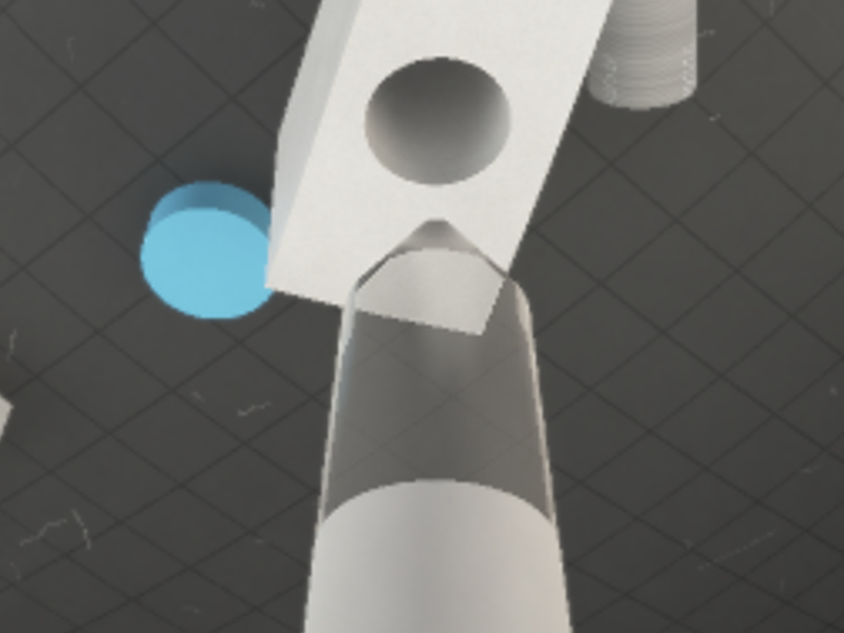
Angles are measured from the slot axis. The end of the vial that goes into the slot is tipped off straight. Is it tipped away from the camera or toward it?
toward
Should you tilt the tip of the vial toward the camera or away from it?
away
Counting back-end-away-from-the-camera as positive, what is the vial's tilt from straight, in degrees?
2 degrees
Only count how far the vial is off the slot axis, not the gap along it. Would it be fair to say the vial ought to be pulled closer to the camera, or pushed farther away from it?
pulled
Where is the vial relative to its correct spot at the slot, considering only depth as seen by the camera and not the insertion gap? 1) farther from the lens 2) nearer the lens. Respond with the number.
1
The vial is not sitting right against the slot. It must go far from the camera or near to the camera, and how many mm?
Near to the camera, by 1.6 mm.
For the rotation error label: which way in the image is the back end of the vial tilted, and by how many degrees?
Left, 5°
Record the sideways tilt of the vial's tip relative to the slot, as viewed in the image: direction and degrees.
Right, 5°
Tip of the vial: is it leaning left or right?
Right.
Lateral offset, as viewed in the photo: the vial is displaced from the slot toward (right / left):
Left
